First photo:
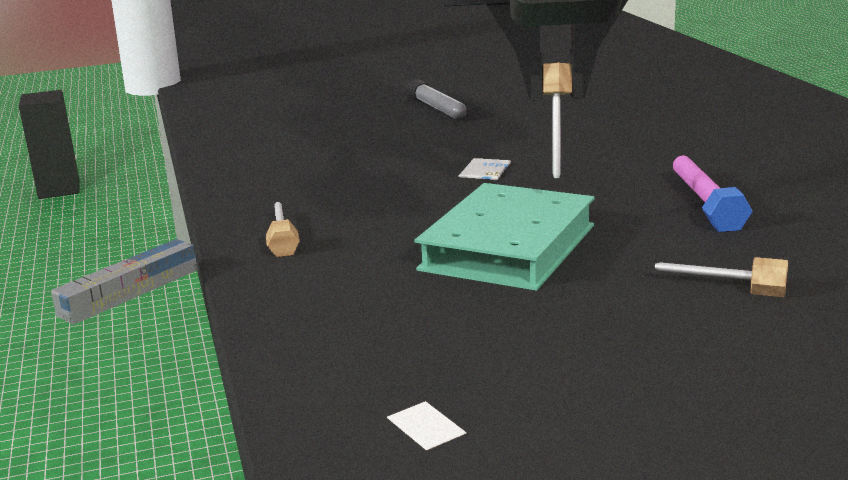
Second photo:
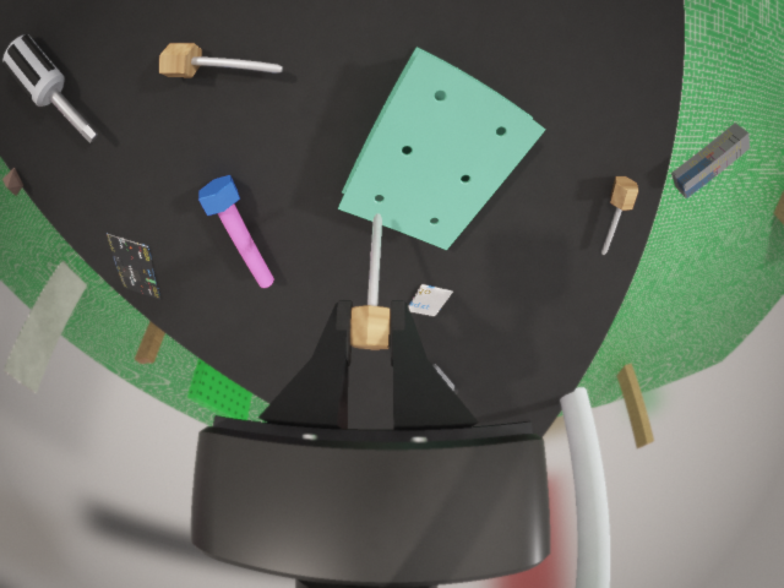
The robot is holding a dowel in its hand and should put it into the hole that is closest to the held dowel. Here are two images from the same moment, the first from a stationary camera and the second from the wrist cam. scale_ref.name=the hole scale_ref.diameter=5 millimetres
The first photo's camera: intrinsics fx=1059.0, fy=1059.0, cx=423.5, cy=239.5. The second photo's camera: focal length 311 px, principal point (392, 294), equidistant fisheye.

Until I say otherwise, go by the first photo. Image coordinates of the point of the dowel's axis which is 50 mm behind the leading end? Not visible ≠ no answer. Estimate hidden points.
(556, 87)

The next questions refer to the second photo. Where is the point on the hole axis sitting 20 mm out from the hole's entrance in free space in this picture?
(377, 222)

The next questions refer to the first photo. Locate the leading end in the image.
(556, 178)

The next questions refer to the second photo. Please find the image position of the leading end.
(378, 215)

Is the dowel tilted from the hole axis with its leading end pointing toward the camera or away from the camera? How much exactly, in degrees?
Toward, 22°

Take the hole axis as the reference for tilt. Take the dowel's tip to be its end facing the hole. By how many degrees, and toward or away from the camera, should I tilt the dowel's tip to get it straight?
22 degrees, away from the camera.

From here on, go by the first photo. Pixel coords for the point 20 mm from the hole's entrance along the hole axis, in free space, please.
(556, 168)

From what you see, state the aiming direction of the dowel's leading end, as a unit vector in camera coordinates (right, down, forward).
[0.01, 1.00, 0.02]

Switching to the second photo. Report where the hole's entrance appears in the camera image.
(379, 199)

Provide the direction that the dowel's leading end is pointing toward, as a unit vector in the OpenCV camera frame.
[0.04, -0.96, 0.29]

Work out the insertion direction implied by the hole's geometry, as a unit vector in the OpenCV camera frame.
[0.00, -0.78, 0.63]

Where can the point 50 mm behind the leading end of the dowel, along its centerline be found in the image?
(371, 317)

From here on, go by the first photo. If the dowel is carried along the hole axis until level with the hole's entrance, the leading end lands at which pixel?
(556, 201)

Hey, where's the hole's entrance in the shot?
(556, 201)

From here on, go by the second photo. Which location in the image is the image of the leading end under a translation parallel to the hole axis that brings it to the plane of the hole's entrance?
(378, 199)

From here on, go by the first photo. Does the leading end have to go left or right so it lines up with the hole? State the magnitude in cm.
Left, 0.01 cm

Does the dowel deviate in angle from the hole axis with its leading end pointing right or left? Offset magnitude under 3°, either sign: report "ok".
ok

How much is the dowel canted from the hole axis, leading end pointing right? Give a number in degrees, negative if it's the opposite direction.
0
